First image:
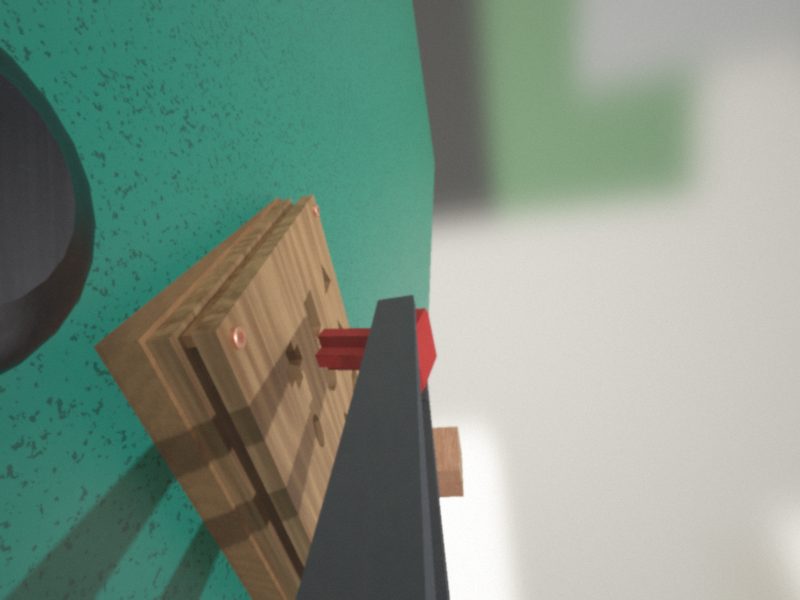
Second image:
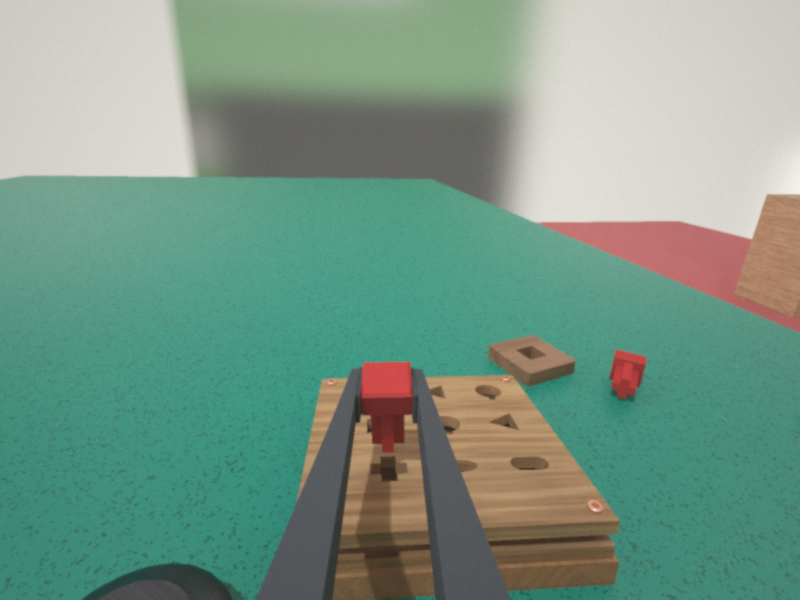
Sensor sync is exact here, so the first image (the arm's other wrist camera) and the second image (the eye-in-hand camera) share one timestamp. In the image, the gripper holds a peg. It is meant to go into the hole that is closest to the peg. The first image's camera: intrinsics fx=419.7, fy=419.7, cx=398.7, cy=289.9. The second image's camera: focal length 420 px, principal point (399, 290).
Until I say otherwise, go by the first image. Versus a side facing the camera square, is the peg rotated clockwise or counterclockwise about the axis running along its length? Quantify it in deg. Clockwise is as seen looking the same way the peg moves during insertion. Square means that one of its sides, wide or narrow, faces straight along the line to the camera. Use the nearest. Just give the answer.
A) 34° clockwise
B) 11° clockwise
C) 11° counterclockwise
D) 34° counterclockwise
D
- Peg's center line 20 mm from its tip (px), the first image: (386, 349)

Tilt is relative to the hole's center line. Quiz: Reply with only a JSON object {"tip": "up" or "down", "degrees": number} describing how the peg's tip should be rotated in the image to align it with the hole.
{"tip": "down", "degrees": 7}

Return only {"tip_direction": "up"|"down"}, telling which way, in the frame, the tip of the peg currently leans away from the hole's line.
{"tip_direction": "up"}
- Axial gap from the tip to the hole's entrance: 8.6 mm
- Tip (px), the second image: (388, 439)
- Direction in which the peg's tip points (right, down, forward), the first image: [-0.93, 0.05, 0.36]

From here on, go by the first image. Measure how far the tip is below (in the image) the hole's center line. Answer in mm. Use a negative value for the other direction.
-3.3

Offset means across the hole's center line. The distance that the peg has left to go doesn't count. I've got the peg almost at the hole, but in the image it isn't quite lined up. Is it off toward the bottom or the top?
top
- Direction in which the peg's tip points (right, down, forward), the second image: [0.00, 0.85, 0.53]
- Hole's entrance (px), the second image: (388, 468)
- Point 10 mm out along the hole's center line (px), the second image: (389, 445)
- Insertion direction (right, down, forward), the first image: [-0.98, 0.15, 0.09]
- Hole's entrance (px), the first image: (294, 365)
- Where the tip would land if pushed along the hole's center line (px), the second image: (388, 458)
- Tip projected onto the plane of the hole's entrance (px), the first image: (299, 353)
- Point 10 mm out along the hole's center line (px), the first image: (327, 360)

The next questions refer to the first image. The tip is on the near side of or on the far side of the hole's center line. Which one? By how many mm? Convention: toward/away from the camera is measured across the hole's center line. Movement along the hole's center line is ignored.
4.7 mm to the far side

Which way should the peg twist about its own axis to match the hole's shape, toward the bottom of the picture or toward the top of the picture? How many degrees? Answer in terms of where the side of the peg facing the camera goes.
3° down
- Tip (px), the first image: (326, 349)
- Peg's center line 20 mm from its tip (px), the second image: (387, 401)

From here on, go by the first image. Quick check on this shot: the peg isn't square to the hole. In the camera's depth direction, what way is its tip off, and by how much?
Away from the camera, 15°

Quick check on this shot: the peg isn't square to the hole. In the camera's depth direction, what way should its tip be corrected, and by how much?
Toward the camera, 15°

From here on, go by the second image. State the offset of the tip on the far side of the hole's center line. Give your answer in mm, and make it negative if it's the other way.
+5.7

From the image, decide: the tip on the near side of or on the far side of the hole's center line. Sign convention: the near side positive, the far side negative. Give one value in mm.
-5.7
